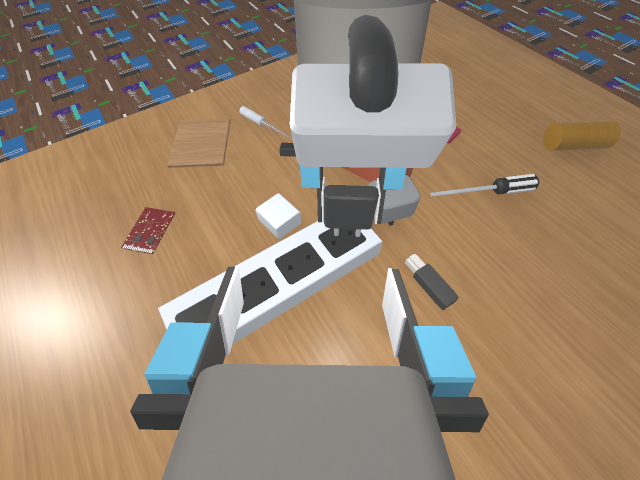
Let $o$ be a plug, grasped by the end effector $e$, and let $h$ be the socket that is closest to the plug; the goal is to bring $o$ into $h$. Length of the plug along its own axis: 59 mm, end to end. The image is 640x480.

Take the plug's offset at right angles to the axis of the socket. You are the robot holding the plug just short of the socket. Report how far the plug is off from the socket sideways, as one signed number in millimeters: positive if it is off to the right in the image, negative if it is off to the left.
+4 mm
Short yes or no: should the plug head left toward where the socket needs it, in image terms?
Yes
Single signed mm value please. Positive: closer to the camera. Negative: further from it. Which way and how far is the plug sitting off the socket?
5
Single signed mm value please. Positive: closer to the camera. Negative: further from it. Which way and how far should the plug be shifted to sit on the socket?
-5
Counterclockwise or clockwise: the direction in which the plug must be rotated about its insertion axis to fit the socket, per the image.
counterclockwise
